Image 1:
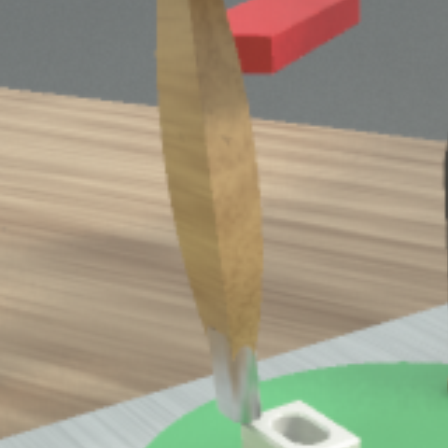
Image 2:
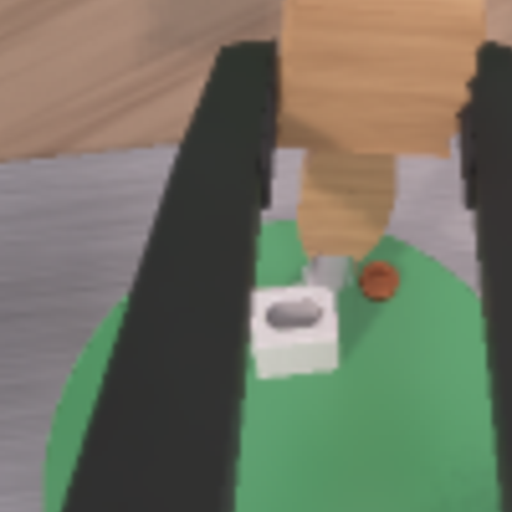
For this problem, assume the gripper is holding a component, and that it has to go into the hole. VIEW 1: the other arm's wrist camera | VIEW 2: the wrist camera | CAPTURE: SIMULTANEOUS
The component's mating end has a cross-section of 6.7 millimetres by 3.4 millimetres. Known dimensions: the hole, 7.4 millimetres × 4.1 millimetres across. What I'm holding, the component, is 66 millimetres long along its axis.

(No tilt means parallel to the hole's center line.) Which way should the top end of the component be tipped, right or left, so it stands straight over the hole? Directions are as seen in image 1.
It should be tipped right.
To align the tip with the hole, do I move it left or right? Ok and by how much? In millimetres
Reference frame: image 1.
6.1 mm right
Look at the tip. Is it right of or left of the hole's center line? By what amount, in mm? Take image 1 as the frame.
6.1 mm left
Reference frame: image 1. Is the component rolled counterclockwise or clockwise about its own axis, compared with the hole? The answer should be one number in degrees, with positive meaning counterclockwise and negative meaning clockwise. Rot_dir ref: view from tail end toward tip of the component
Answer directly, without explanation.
-7
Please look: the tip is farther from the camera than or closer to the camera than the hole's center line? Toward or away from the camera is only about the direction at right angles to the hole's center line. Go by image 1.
farther
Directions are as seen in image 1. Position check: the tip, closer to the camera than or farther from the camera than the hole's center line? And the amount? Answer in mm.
2.2 mm farther
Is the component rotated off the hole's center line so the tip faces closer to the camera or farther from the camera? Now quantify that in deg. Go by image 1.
6 degrees closer
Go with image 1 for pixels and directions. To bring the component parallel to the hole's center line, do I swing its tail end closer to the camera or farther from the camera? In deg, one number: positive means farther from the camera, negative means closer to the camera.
-6
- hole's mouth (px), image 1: [299, 427]
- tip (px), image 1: [240, 412]
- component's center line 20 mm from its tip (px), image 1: [215, 213]
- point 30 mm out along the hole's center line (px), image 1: [291, 116]
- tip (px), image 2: [328, 276]
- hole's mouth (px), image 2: [293, 312]
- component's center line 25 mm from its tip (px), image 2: [347, 182]
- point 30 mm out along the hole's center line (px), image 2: [282, 202]
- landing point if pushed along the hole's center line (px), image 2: [329, 279]
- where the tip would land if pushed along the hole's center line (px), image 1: [240, 420]
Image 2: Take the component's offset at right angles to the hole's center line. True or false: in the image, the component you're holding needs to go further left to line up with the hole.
True
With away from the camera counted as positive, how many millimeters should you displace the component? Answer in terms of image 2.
-4.1 mm
